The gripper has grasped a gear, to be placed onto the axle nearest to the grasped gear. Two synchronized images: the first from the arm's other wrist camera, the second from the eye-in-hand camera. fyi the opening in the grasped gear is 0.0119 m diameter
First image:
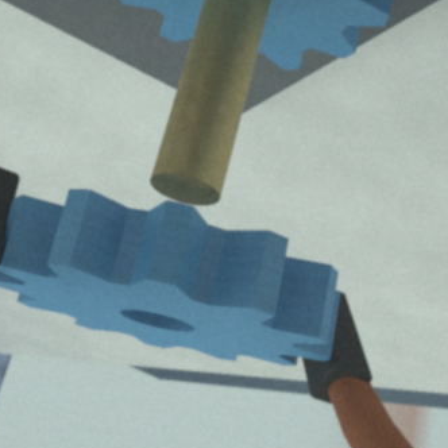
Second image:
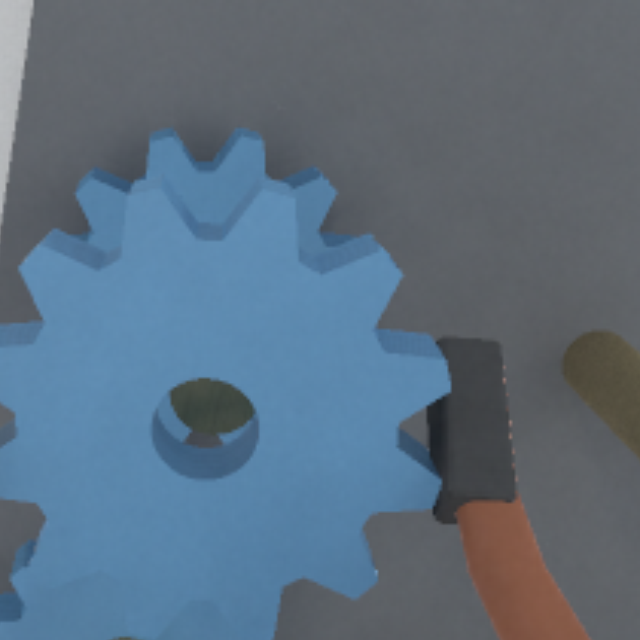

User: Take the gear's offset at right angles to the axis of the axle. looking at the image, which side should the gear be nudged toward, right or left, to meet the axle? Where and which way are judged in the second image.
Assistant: right
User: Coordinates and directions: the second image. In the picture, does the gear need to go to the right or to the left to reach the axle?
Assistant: It needs to go to the right.
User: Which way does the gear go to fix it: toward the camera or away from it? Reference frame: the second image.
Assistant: Away from the camera, 2.9 mm.
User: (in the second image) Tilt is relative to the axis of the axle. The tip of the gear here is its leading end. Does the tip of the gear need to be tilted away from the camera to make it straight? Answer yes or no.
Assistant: no
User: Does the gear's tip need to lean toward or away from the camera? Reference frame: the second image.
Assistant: It needs to lean toward the camera.
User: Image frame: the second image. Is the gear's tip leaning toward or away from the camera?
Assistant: It's leaning away from the camera.
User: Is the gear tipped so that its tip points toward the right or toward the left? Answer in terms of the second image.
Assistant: Its tip points toward the right.
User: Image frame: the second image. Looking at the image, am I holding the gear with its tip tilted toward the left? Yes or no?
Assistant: No
